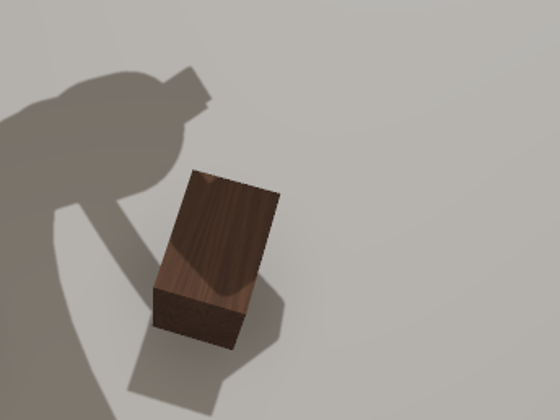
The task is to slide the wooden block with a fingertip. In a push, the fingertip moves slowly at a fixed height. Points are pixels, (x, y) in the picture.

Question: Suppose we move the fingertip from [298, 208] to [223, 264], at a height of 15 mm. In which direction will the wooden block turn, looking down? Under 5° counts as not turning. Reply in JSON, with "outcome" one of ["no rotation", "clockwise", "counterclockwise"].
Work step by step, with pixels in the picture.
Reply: In the picture, it goes mostly left.
The center of mass is at [213, 263]. Projected to the push's height, it's at [211, 272].
The push's line passes through the center of mass.
Pushing left, through the center of mass, slides it with almost no turn.
Answer: {"outcome": "no rotation"}
